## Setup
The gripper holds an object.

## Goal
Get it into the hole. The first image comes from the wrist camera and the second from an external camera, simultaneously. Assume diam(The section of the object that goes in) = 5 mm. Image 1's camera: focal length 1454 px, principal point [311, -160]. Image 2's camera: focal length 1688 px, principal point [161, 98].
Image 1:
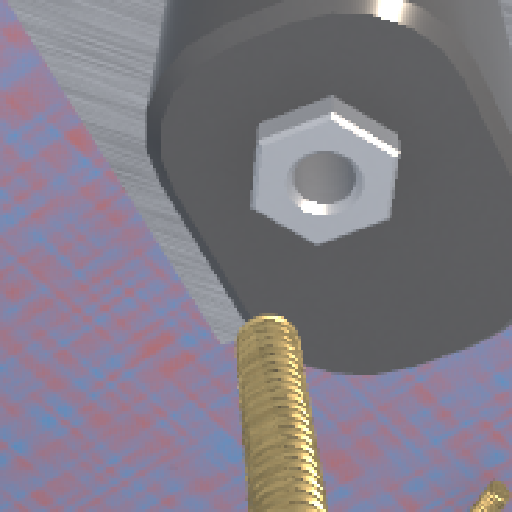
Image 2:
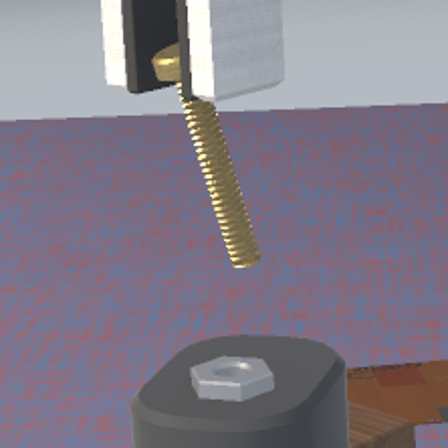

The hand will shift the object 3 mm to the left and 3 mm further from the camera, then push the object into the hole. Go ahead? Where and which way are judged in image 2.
No. Swing the object's back end 13° to the right and 6° further from the camera, pivoting on its tip. Then make that move, and guide it straight in.
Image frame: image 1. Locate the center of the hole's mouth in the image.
[324, 183]
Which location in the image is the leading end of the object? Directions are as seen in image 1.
[267, 342]
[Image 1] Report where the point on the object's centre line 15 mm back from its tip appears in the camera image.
[282, 465]
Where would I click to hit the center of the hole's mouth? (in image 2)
[231, 369]
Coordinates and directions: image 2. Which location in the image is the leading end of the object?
[247, 262]
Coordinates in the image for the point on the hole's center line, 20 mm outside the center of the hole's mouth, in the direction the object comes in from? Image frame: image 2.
[224, 249]
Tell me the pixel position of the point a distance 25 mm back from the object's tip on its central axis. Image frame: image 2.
[201, 116]
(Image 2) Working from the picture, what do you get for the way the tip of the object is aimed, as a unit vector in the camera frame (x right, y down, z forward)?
[0.29, 0.92, 0.27]
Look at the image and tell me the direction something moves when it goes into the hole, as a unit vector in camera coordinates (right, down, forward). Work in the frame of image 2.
[0.06, 0.98, 0.19]
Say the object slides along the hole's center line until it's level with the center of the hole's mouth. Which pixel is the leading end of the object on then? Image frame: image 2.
[253, 374]
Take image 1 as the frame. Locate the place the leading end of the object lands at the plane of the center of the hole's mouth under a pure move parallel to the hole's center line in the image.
[273, 186]
